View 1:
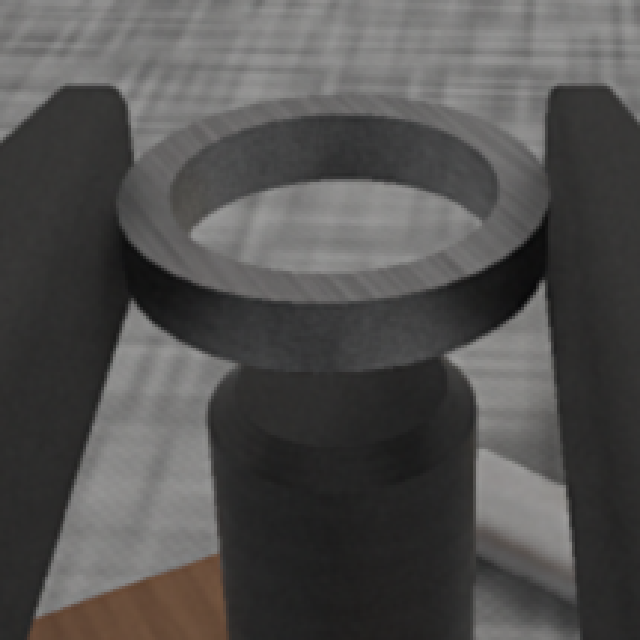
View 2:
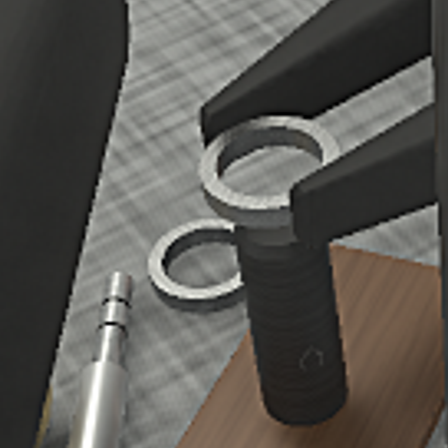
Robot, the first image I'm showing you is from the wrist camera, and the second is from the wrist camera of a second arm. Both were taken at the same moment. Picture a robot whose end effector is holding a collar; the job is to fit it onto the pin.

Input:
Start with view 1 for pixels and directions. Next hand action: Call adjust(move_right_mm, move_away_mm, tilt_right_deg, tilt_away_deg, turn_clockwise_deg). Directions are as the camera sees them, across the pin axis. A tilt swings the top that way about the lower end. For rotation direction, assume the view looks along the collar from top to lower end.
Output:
adjust(-0.1, 0.1, 0, 0, 0)
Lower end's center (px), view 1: (337, 256)
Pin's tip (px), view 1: (341, 381)
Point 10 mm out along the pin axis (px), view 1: (336, 251)
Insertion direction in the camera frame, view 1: [0.00, 0.86, 0.51]
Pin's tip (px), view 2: (278, 220)
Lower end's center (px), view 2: (272, 181)
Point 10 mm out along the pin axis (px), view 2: (272, 180)
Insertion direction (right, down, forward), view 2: [0.08, 0.80, 0.59]
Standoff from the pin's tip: 9.7 mm
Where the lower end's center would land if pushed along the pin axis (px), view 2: (278, 220)
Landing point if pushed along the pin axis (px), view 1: (342, 383)
